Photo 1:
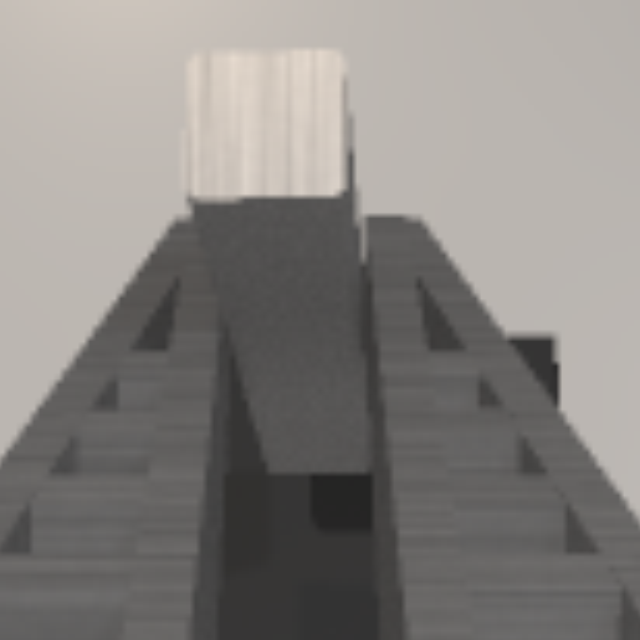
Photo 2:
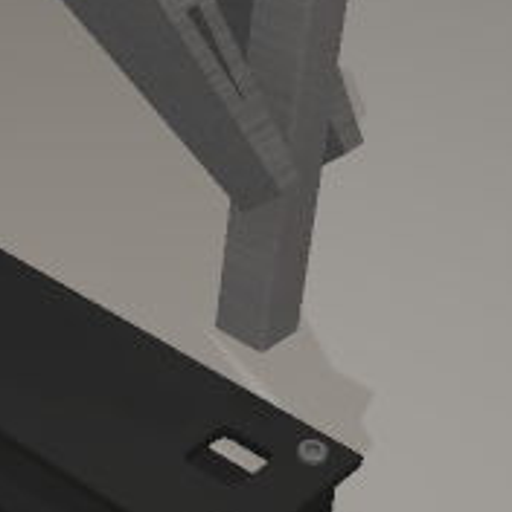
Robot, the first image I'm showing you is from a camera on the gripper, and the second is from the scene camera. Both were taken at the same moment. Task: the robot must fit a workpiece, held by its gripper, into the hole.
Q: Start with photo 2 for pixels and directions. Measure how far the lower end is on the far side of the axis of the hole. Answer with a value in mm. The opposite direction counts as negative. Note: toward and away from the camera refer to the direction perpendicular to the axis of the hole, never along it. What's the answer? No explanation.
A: 3.7
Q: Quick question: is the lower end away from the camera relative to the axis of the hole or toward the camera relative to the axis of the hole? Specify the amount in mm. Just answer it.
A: Away, 3.7 mm
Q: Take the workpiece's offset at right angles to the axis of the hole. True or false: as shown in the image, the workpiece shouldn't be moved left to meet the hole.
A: False
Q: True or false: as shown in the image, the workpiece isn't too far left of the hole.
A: True
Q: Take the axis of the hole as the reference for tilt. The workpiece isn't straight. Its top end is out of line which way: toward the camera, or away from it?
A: away
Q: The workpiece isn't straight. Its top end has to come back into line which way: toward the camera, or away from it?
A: toward
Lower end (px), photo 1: x=319, y=422
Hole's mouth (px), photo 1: x=365, y=480
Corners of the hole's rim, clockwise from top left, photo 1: x=311, y=428, x=418, y=428, x=420, y=533, x=311, y=533
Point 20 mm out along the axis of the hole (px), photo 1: x=372, y=427
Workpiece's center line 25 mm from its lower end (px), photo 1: x=303, y=333
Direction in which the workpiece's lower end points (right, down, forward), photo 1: [0.06, 0.34, 0.94]
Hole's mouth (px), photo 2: x=228, y=456
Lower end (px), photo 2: x=256, y=327
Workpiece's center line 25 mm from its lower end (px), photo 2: x=276, y=177
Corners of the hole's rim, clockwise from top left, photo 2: x=179, y=457, x=224, y=424, x=276, y=455, x=232, y=489
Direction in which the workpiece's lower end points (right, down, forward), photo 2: [-0.11, 0.81, 0.58]
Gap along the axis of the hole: 21.7 mm
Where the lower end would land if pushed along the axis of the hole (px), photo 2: x=247, y=441
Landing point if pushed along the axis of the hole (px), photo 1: x=317, y=481
